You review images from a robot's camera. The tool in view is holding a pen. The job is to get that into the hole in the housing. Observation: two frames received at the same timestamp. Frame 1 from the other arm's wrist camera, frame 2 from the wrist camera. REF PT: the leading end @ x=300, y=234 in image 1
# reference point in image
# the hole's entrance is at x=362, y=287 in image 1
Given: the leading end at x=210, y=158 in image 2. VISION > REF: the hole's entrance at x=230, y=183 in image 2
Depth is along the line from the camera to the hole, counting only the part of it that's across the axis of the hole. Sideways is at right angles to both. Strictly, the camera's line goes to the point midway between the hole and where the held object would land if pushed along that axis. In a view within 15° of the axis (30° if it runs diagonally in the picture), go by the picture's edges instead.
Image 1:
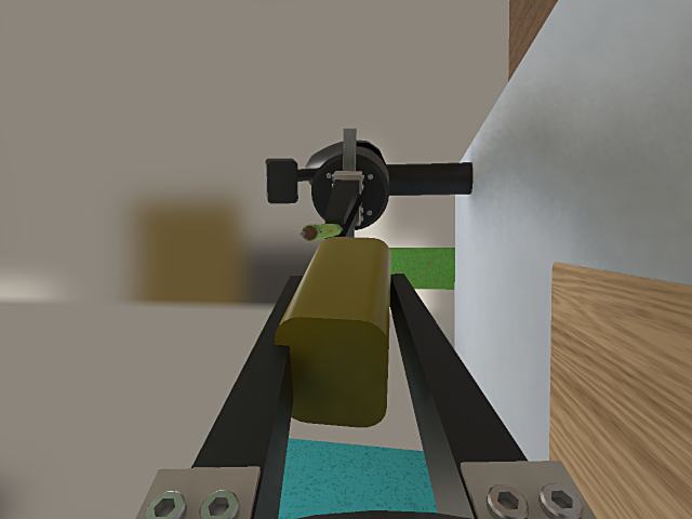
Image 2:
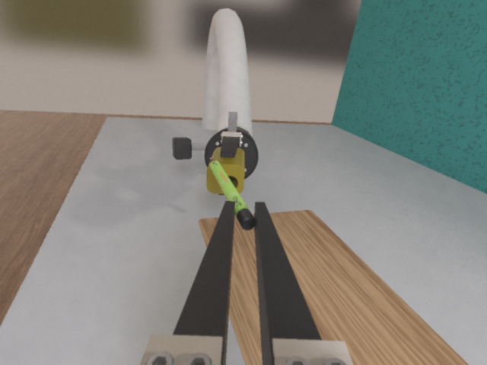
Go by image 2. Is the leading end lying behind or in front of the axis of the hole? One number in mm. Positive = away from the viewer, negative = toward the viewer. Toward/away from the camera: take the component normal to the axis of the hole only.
-25.0

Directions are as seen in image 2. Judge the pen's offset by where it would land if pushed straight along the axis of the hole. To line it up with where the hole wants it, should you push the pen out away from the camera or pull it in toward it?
Push out

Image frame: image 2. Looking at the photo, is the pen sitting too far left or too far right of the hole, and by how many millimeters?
Too far left, 22.5 mm

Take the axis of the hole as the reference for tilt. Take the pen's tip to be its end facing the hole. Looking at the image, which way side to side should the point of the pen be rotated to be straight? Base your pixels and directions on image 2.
Right

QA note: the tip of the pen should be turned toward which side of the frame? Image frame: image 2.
Right

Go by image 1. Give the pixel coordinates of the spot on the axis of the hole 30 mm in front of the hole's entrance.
x=366, y=259

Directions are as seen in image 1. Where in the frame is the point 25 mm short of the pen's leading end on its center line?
x=312, y=232

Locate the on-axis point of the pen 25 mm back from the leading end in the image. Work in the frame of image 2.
x=216, y=168

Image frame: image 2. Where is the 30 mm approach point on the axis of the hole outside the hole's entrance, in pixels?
x=228, y=196

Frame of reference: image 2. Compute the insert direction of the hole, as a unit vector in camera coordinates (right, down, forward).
[0.02, -0.36, 0.93]

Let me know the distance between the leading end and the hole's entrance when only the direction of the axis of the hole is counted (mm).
16.5 mm

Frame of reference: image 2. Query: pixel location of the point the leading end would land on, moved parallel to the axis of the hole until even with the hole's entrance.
x=212, y=152

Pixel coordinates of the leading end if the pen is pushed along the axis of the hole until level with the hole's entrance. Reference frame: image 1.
x=291, y=247

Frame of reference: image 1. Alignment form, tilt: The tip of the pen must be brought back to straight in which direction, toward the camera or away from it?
The tip must be brought back 16° away from the camera.

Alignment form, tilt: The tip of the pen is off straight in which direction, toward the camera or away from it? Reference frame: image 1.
The tip is off straight by 16° toward the camera.

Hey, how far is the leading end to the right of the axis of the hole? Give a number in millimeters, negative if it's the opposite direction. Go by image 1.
-33.2

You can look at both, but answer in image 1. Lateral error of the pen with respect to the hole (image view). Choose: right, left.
Left
